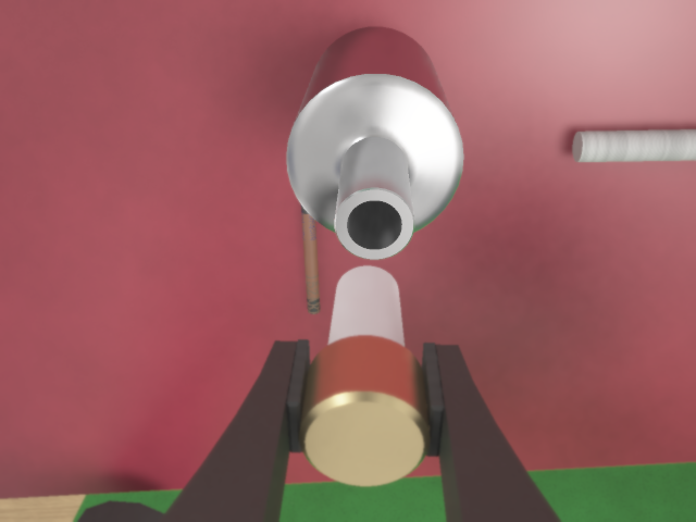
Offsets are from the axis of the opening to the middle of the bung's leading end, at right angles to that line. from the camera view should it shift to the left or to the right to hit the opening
to the right
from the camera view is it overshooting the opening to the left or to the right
to the left
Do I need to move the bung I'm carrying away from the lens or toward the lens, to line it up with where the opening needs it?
I need to move it away from the lens.
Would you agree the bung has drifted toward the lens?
Yes
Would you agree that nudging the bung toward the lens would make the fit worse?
Yes
